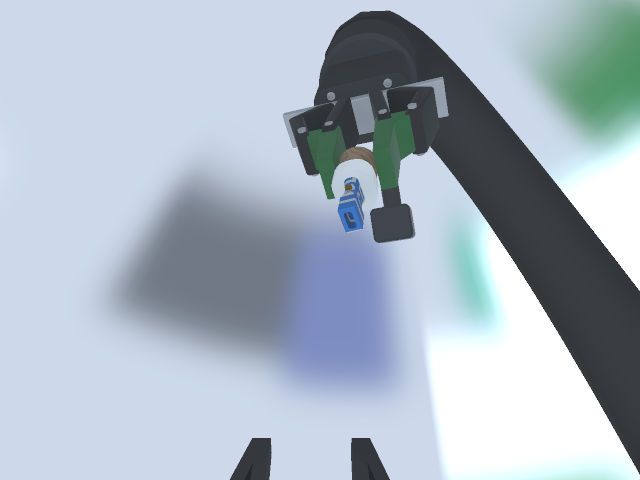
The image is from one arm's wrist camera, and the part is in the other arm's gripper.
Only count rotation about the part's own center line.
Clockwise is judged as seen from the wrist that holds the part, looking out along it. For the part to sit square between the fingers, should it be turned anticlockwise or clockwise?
Anticlockwise
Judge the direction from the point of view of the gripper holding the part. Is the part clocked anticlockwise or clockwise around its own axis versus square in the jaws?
Clockwise
